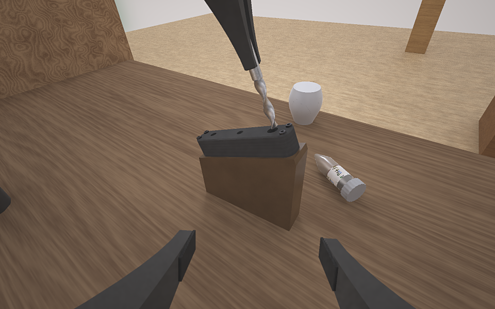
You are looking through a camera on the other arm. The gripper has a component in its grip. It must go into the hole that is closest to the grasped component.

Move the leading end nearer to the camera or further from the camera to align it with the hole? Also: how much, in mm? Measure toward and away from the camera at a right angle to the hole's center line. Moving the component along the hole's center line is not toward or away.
Unclear from this view: probably between 2.0 mm nearer and 10.0 mm further. A closer look or another angle would help.

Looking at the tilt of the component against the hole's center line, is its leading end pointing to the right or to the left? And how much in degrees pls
Right, 0.5 deg

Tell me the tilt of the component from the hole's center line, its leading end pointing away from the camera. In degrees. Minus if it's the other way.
2.1

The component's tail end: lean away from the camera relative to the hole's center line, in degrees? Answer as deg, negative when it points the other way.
-2.1
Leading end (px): (274, 126)
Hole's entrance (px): (272, 130)
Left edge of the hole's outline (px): (267, 132)
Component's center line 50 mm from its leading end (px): (257, 77)
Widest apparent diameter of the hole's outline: 11 px
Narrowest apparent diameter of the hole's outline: 4 px
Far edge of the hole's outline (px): (271, 128)
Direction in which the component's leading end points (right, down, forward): [0.35, 0.82, 0.45]
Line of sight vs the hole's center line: 67.9 deg
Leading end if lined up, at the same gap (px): (271, 127)
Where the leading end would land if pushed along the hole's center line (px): (275, 129)
